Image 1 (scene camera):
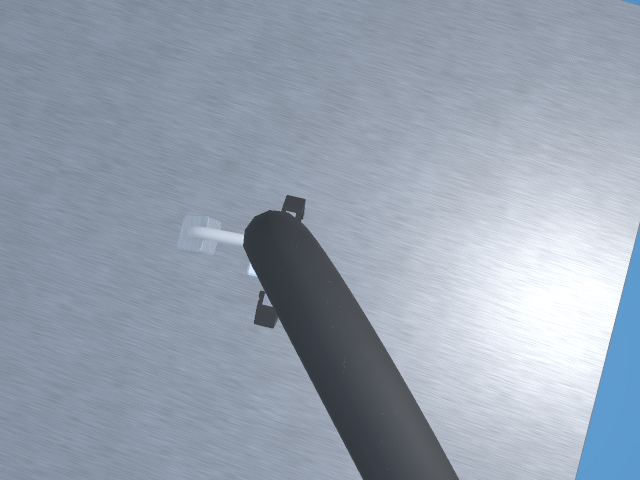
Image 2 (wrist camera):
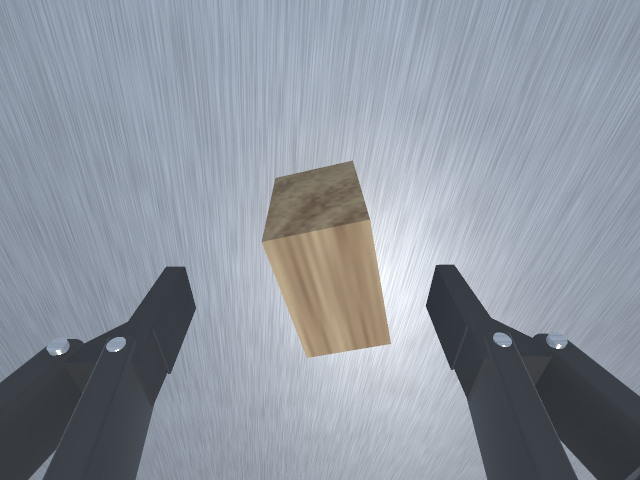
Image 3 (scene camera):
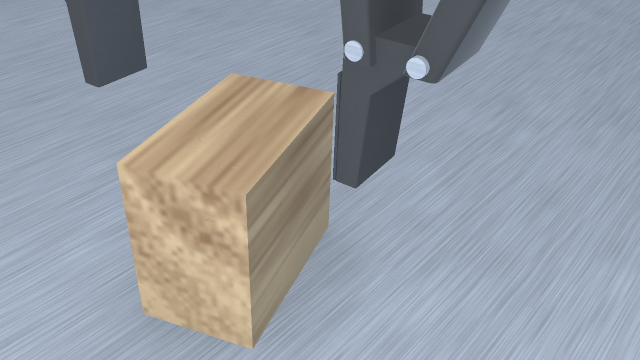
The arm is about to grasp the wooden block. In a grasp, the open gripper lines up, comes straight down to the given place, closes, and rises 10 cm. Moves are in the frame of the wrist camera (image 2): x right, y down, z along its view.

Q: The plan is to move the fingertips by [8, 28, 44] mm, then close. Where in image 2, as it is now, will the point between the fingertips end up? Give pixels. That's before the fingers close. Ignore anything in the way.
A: [329, 330]

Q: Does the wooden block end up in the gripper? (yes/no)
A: no

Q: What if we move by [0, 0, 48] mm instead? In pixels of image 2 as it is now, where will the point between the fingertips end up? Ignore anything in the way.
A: [314, 274]

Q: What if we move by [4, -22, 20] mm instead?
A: [321, 230]

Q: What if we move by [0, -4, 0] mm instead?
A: [312, 275]
